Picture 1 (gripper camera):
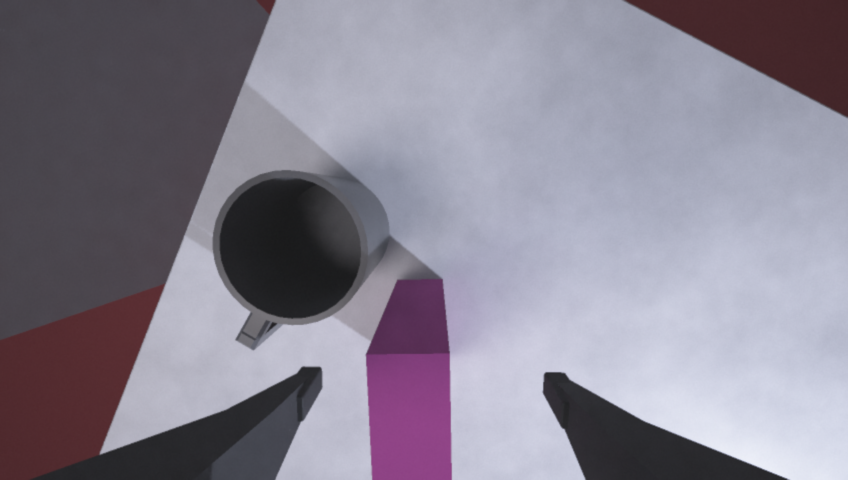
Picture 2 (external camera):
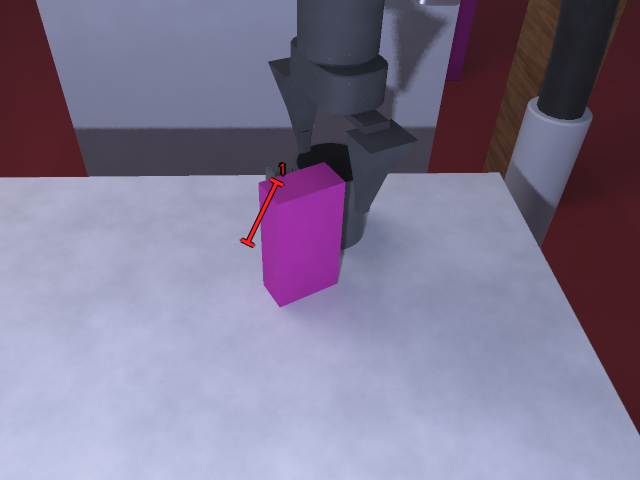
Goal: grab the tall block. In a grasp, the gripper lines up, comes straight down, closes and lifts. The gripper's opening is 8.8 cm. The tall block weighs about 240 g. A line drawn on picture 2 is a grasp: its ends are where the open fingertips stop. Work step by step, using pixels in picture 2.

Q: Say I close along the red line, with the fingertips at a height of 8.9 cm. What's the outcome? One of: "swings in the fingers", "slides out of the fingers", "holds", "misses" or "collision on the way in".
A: Open fingertips: (247, 242) and (276, 182)
Way in: clear.
The fingers overlap it by 3.4 cm from their tips.
They meet a corner or a slope.
That's too steep for friction to hold.
Answer: slides out of the fingers
